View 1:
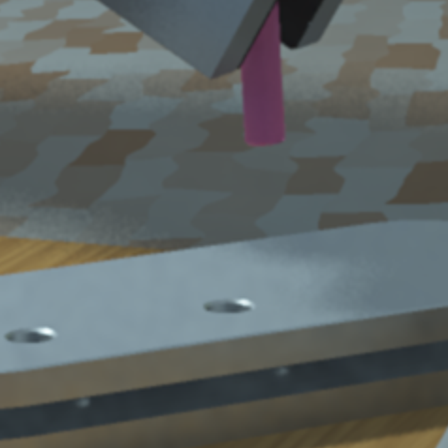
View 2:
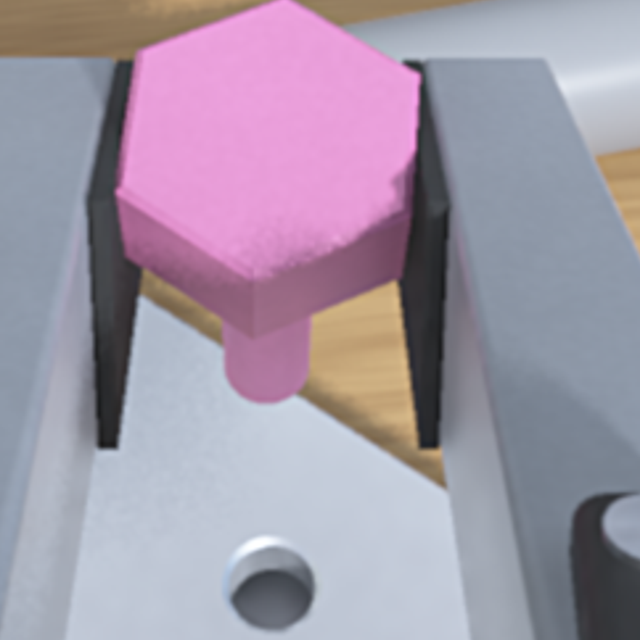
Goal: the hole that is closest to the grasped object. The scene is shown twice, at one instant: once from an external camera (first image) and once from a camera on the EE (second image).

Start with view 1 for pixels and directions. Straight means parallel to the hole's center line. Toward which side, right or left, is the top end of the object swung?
left
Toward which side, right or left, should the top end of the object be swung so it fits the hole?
right
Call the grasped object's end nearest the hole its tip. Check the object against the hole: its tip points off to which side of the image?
Right
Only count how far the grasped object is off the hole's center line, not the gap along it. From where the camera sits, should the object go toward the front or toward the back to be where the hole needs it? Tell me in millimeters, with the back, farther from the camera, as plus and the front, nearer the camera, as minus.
+2.9 mm
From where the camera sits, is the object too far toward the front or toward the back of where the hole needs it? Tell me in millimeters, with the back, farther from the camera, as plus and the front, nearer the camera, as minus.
-2.9 mm
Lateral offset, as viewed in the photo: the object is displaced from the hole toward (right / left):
Right
